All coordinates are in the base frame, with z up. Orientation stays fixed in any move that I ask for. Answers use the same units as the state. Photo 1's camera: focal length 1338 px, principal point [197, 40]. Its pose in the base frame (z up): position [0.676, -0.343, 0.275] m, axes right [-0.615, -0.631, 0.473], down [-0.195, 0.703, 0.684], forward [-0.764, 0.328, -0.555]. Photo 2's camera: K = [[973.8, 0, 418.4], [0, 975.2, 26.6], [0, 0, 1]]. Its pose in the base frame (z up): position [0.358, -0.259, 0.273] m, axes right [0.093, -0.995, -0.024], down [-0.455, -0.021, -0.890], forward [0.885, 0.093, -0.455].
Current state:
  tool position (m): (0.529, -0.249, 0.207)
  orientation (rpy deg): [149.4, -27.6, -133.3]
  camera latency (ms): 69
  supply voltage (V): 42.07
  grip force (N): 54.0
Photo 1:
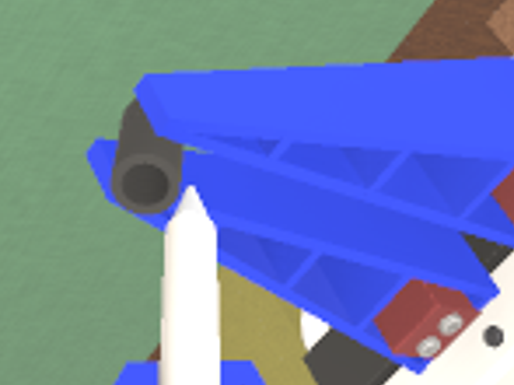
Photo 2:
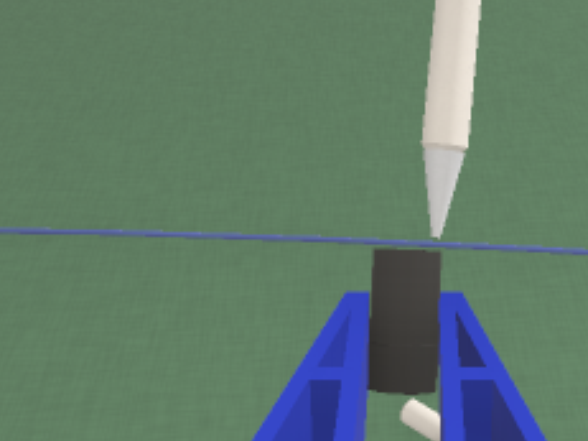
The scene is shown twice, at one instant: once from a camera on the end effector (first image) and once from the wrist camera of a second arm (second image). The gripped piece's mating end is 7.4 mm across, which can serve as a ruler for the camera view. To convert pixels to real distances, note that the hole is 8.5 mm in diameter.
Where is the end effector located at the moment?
(0.529, -0.249, 0.207)
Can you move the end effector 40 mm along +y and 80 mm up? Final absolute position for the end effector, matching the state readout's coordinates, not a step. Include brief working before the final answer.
Now at (0.529, -0.249, 0.207)
Move by (0.000, 0.040, 0.080)
x: 0.529 + 0.000 = 0.529
y: -0.249 + 0.040 = -0.209
z: 0.207 + 0.080 = 0.287
Answer: (0.529, -0.209, 0.287)
